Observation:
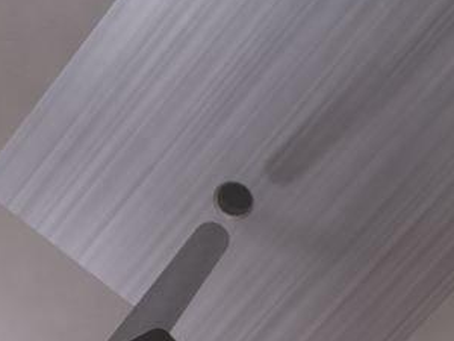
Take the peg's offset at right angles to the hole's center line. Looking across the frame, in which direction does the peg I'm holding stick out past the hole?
To the left.
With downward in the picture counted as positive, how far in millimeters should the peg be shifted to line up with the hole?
-3.5 mm
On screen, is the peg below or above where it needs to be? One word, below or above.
below
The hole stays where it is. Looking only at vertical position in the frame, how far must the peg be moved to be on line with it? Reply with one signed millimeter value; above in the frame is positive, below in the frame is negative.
+3.5 mm
